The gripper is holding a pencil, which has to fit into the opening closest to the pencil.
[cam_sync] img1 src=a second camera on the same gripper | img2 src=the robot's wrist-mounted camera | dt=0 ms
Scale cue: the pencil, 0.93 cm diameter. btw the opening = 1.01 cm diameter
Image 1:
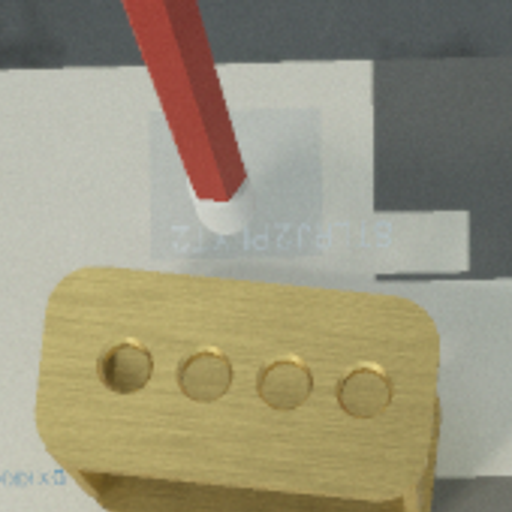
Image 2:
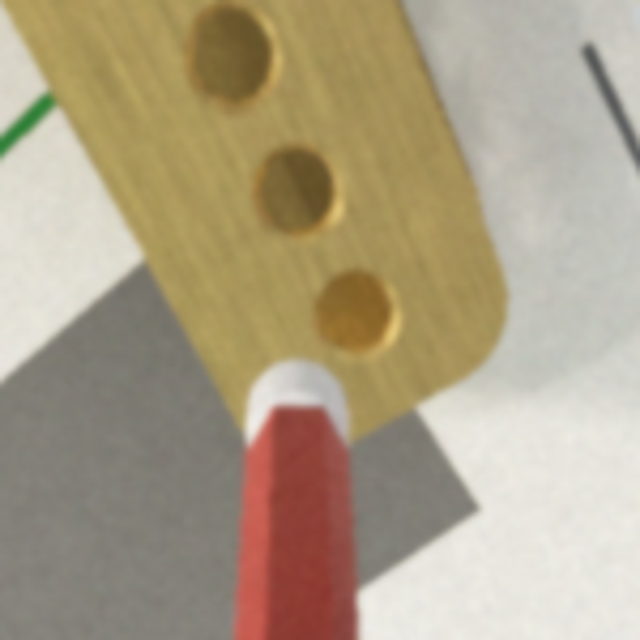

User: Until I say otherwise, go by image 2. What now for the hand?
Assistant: It's lined up and straight, so guide it straight in.
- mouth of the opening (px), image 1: (284, 382)
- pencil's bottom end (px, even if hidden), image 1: (227, 207)
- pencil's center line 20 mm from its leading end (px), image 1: (203, 136)
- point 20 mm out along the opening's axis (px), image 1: (271, 344)
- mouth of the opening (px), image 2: (298, 195)
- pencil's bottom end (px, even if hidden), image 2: (297, 408)
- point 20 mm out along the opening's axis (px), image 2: (298, 240)
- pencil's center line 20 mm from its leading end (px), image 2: (297, 497)
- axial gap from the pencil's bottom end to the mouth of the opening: 73.2 mm
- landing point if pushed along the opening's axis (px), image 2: (298, 195)
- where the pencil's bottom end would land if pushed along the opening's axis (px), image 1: (284, 382)
